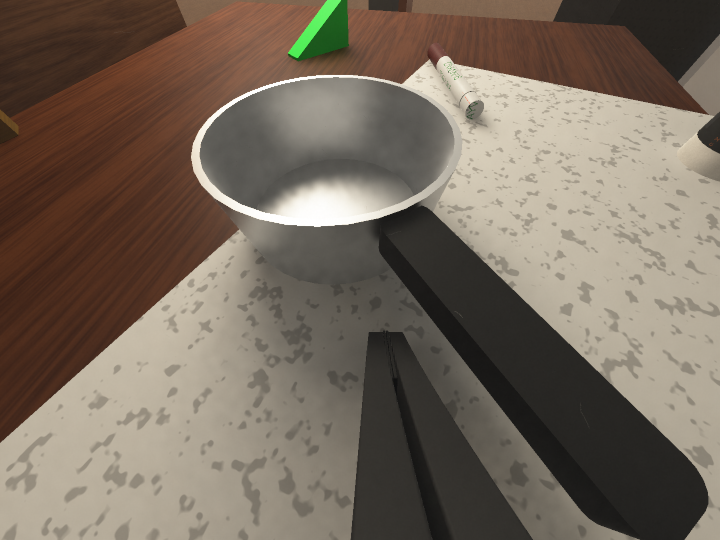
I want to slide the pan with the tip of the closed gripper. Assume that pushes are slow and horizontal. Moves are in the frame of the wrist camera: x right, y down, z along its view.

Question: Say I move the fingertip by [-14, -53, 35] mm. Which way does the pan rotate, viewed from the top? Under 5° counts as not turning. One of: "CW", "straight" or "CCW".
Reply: straight

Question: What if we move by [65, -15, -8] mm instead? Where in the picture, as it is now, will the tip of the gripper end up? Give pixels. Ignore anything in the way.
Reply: [551, 309]

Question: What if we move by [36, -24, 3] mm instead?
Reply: [465, 283]

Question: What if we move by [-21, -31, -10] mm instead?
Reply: [333, 268]
